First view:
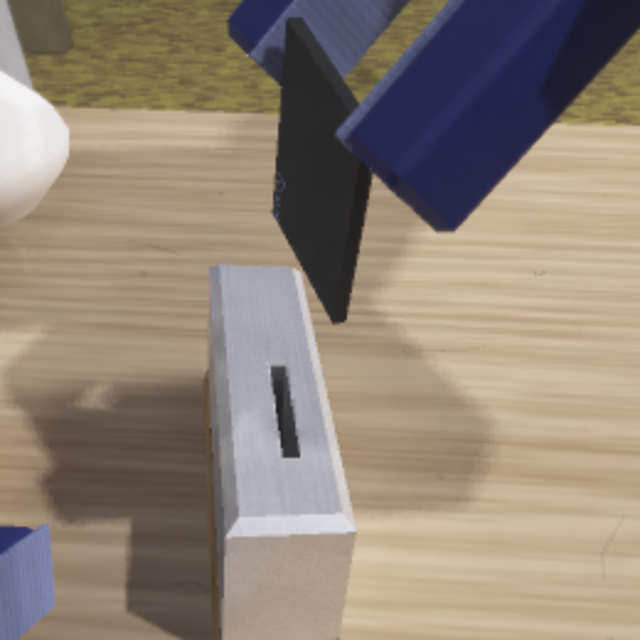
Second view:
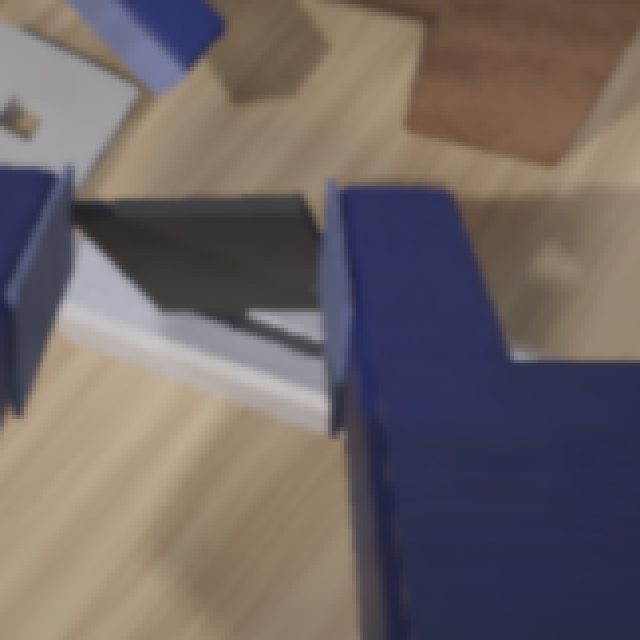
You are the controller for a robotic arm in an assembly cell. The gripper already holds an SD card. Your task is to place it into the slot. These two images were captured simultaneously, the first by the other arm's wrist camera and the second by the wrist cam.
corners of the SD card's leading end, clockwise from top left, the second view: [161, 298], [353, 295], [352, 311], [160, 314]
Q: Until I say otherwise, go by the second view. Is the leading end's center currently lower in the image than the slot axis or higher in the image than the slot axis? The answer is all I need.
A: lower
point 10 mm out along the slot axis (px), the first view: [288, 357]
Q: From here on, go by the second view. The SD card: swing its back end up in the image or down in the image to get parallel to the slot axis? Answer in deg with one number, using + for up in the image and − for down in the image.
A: -6
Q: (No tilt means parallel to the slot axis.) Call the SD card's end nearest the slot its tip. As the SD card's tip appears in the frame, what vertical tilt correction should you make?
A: Tip tilted up
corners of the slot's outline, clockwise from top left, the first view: [269, 363], [285, 364], [300, 455], [282, 455]
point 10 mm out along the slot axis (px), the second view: [241, 307]
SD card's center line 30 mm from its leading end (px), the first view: [329, 87]
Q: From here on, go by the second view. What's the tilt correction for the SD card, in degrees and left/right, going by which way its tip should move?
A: 14° left
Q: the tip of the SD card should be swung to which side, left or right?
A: left
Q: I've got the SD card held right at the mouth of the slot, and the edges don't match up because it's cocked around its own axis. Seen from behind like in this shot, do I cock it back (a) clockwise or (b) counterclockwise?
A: a
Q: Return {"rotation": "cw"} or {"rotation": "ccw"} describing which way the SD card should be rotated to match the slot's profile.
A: {"rotation": "cw"}
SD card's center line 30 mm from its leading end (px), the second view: [186, 213]
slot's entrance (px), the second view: [241, 321]
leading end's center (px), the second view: [255, 305]
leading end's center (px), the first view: [307, 266]
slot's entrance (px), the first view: [284, 406]
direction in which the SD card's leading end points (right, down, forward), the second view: [0.25, 0.51, 0.83]
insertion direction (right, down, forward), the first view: [-0.18, 0.76, 0.62]
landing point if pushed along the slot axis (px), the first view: [295, 398]
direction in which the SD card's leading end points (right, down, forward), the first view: [-0.21, 0.57, 0.80]
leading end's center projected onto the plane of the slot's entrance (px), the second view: [251, 340]
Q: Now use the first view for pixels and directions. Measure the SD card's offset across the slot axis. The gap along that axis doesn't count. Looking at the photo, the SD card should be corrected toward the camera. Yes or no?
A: Yes
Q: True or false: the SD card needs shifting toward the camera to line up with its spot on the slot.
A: True
